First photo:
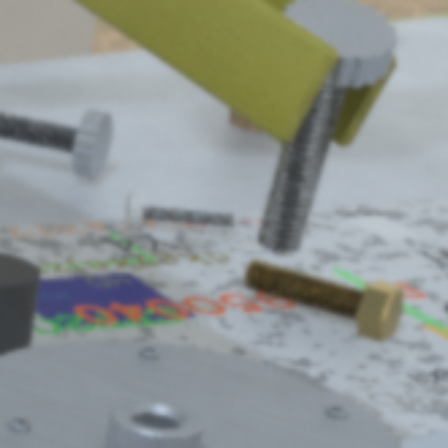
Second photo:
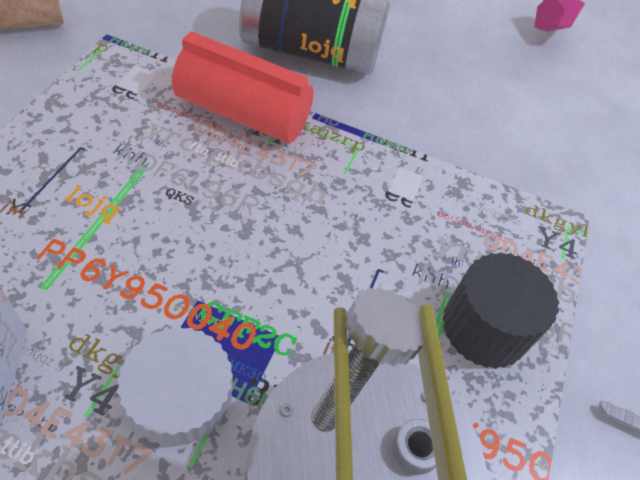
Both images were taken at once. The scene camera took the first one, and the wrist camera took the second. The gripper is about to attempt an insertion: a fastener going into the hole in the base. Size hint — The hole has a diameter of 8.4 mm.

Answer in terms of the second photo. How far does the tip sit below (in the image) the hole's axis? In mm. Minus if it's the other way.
2.1
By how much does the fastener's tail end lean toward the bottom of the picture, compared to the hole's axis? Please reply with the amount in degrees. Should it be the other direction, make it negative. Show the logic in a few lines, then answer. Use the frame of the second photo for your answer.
Tip at (322, 420)
30 mm back along its center line: (365, 356)
If it were straight, that would be at (339, 378)
The difference has a component of 26.3 px toward the top of the picture
At about 3.85 px/mm, that's 26.3 / 3.85 = 6.8 mm
Its tail end leans asin(6.8 / 30) = 13° that way, so its tip points toward the bottom of the picture
Final answer: -13
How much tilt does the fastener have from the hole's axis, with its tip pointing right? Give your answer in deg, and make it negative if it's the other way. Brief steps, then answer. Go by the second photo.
Tip at (322, 420)
30 mm back along its center line: (365, 356)
If it were straight, that would be at (339, 378)
The difference has a component of 28.7 px right
At about 4.03 px/mm, that's 28.7 / 4.03 = 7.1 mm
Its tail end leans asin(7.1 / 30) = 14° that way, so its tip points left
Final answer: -14
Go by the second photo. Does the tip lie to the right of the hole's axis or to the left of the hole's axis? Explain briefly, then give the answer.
Tip at (322, 420), hole at (421, 443)
Gap along the axis ≈ 23.7 mm
Pushed straight in, it lands at (313, 445)
Its miss has a component of 108.9 px left
Scale that way ≈ 3.12 px/mm
Offset = 108.9 / 3.12 = 34.9 mm
Final answer: Left
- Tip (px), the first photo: (278, 243)
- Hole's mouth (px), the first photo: (156, 416)
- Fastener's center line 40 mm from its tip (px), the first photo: (332, 53)
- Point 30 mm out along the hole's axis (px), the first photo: (182, 248)
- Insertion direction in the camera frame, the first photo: [-0.09, 0.93, 0.35]
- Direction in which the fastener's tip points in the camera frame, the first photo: [-0.09, 0.76, 0.64]
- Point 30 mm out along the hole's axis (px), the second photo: (449, 410)
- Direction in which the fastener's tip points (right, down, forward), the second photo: [-0.35, 0.72, 0.60]
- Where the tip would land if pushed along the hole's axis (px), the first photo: (256, 368)
